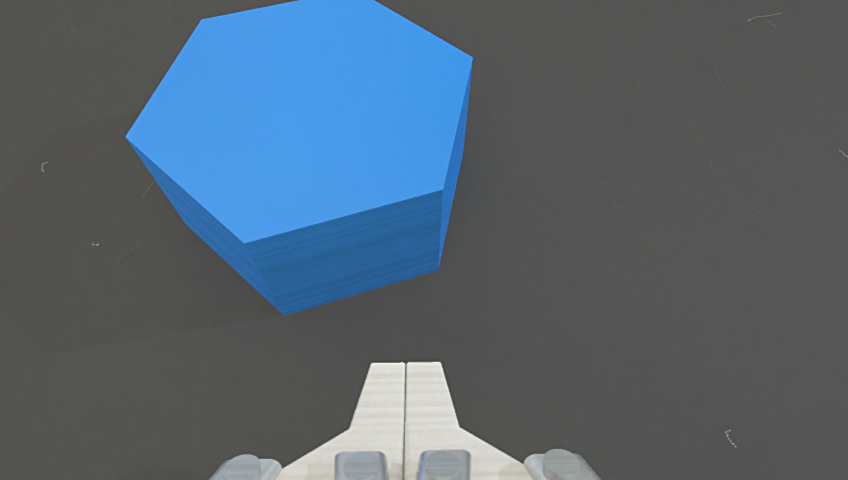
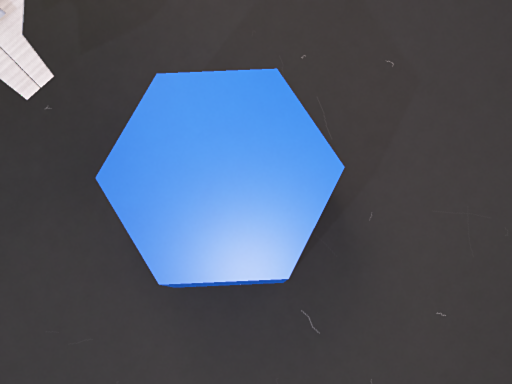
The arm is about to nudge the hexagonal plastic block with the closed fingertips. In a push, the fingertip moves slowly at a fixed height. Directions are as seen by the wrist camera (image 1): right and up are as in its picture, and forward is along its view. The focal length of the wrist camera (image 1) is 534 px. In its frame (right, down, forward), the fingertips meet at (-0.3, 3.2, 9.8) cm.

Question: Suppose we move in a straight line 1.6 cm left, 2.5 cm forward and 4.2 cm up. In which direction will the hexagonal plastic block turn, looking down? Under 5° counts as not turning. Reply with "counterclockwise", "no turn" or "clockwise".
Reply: no turn
